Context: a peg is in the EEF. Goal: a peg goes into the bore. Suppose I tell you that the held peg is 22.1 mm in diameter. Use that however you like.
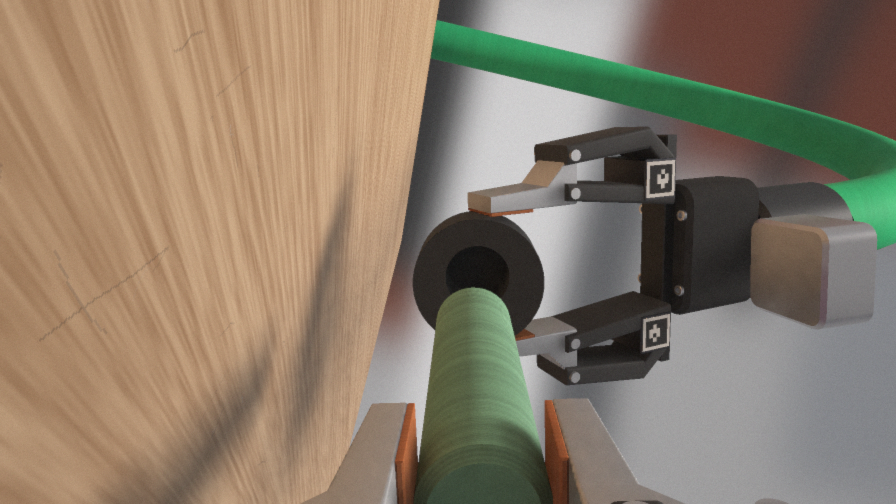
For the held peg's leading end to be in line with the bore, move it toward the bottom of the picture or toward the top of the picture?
Up
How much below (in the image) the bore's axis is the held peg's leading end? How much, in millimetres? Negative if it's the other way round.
0.8
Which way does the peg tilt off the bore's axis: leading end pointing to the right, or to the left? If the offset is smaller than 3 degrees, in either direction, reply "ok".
ok
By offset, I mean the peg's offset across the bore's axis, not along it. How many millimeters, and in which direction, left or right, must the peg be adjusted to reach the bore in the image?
2.0 mm, right
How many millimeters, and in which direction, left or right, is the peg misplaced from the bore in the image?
2.0 mm, left
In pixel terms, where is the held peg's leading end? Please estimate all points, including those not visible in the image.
(473, 321)
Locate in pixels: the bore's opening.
(477, 277)
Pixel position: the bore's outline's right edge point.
(509, 277)
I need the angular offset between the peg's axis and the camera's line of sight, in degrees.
19 degrees
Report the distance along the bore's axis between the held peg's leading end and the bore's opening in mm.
Can't tell exactly from nearly end-on: roughly 32 to 56 mm. A side view would settle it.
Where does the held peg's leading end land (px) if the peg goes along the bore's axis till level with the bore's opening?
(472, 279)
